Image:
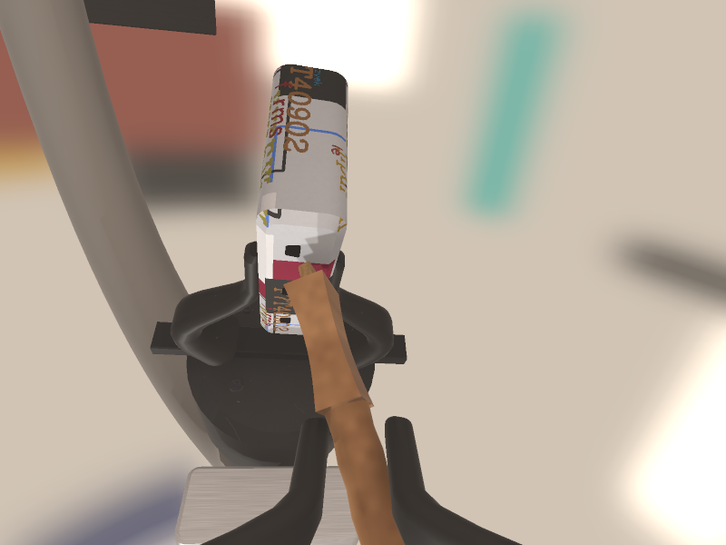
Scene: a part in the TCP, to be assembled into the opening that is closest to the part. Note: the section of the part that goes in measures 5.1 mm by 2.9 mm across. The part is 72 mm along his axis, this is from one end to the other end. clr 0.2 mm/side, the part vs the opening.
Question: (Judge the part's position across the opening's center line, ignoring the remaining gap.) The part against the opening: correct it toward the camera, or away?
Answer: toward the camera

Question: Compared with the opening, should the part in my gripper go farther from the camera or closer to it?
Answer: It should go closer to the camera.

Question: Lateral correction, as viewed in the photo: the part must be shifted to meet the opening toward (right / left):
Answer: Left

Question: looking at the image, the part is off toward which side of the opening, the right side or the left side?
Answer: the right side

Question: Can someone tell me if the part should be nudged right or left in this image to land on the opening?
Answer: It should be nudged left.

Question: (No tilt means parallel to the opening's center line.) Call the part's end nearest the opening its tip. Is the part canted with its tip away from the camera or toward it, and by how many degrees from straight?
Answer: Tip away from the camera, 6°

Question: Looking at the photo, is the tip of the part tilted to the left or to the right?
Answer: To the left.

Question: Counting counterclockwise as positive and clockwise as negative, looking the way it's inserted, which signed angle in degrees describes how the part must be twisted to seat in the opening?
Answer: -23°

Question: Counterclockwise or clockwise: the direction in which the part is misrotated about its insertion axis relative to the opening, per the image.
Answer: counterclockwise

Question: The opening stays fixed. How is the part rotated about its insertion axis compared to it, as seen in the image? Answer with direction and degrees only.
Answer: counterclockwise 23 degrees
